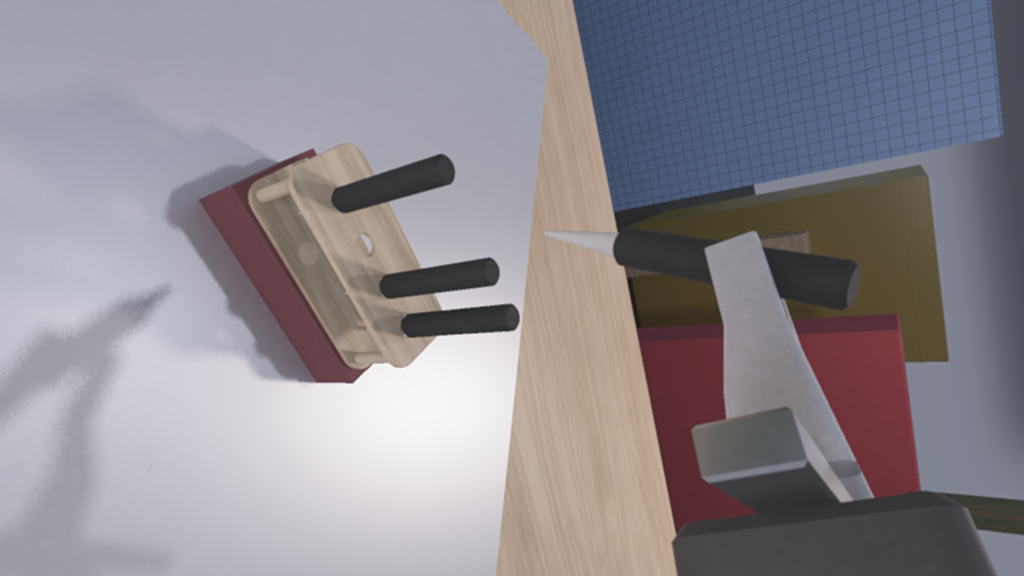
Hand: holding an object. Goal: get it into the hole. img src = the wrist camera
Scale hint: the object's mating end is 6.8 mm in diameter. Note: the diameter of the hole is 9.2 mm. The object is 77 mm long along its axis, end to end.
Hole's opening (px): [365, 245]
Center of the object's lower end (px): [545, 232]
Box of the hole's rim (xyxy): [355, 233, 375, 257]
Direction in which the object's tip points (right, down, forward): [-0.71, -0.20, 0.67]

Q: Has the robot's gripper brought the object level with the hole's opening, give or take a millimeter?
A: No
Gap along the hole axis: 81.5 mm
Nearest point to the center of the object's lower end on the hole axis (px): [550, 204]
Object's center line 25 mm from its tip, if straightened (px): [628, 217]
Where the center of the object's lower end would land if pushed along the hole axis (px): [358, 267]

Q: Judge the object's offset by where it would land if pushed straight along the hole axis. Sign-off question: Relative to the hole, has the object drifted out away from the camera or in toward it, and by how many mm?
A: In toward the camera, 5.4 mm

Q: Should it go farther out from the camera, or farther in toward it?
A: Farther out from the camera, 5.4 mm.

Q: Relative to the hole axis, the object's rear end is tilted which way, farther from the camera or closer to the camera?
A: Closer

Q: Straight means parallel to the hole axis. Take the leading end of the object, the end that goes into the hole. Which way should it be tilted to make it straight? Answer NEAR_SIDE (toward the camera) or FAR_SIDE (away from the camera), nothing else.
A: NEAR_SIDE

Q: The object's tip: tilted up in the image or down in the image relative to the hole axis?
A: Up

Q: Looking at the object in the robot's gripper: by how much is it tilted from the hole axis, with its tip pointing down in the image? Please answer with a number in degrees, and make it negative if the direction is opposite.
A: -15
